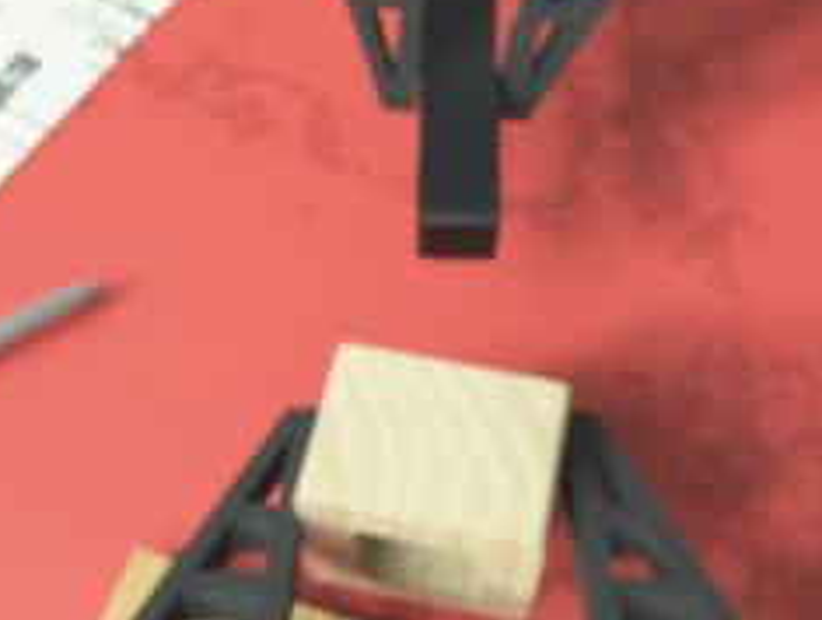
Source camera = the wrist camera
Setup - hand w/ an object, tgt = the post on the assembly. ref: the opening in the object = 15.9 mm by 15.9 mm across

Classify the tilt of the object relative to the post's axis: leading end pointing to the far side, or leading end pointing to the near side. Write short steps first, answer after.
If it were straight, the object would be seen about 68° from end-on
It's seen about 64° from end-on
Its rear end leans 68 - 64 = 4° to the near side, so its leading end points to the far side
Answer: Far side

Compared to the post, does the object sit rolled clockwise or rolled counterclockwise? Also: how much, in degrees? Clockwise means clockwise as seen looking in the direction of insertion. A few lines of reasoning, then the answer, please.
Across its leading end, its midline runs from (346, 394) to (560, 435)
Matched to the post, that would run from (346, 393) to (560, 436)
So it's rolled about 1° counterclockwise
Answer: 1° counterclockwise

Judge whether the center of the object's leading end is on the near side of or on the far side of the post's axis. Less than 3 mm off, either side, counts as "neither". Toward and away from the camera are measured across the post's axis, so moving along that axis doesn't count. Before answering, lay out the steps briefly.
Leading end at (452, 415), post at (457, 243)
Gap along the axis ≈ 24.4 mm
Pushed straight on, it lands at (453, 256)
Its miss has a component of 13.5 px to the far side
Scale that way ≈ 3.65 px/mm
Offset = 13.5 / 3.65 = 3.7 mm
Answer: Far side

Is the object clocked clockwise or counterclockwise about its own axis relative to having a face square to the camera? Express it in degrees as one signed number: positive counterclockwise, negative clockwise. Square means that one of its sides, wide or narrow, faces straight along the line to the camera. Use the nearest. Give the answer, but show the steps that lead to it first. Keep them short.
Across its leading end, its midline runs from (346, 394) to (560, 435)
Square to the camera, that would run from (346, 390) to (559, 439)
So it's rolled about 4° counterclockwise
Answer: 4

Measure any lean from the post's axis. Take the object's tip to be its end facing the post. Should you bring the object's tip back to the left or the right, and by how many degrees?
The left, 11°
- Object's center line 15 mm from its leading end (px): (428, 520)
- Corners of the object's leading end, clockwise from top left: (339, 340), (573, 384), (549, 479), (352, 440)
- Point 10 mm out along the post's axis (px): (457, 306)
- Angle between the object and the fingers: 30°
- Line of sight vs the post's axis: 59°
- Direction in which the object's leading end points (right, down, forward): [0.20, -0.84, 0.51]
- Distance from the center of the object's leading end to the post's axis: 3.7 mm
